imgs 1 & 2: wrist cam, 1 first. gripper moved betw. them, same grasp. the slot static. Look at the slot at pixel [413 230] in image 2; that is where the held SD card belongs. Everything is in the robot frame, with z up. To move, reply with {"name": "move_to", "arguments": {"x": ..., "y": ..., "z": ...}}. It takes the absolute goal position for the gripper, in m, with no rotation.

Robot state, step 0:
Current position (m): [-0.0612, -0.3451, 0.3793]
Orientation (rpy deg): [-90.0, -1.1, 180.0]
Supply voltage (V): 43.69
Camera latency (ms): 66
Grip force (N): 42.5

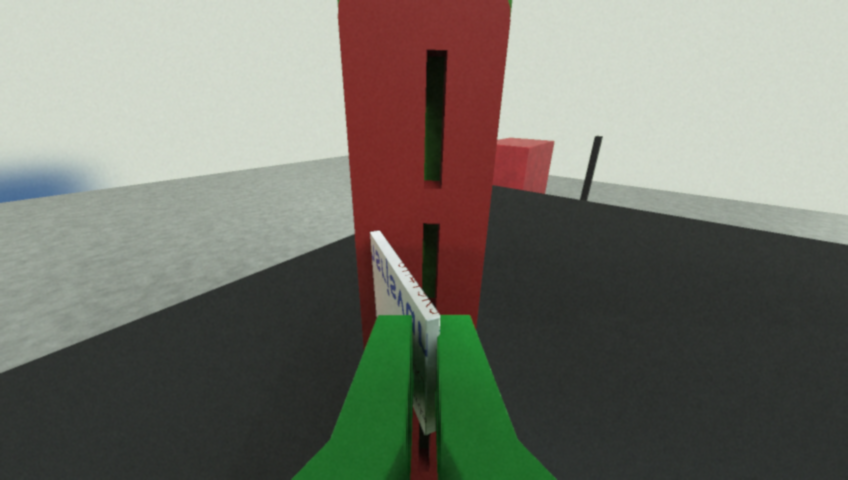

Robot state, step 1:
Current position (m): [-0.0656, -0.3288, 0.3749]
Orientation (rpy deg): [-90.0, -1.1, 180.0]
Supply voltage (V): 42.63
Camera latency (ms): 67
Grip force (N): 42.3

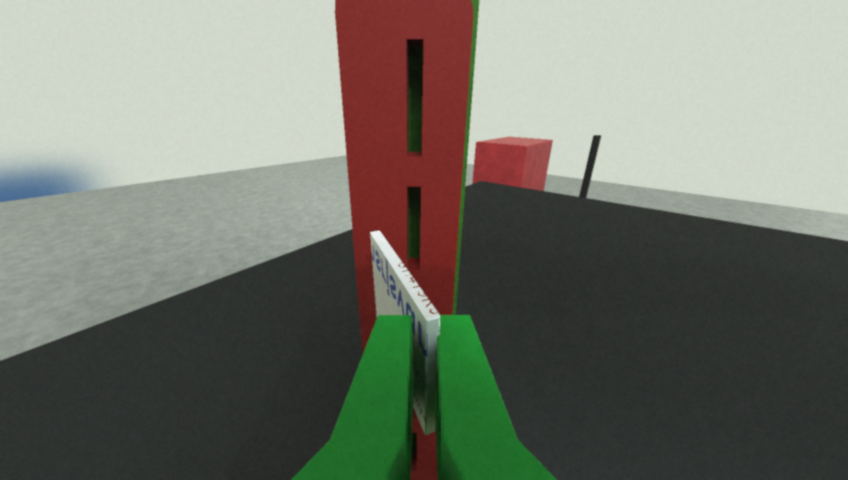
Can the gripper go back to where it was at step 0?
{"name": "move_to", "arguments": {"x": -0.0612, "y": -0.3451, "z": 0.3793}}
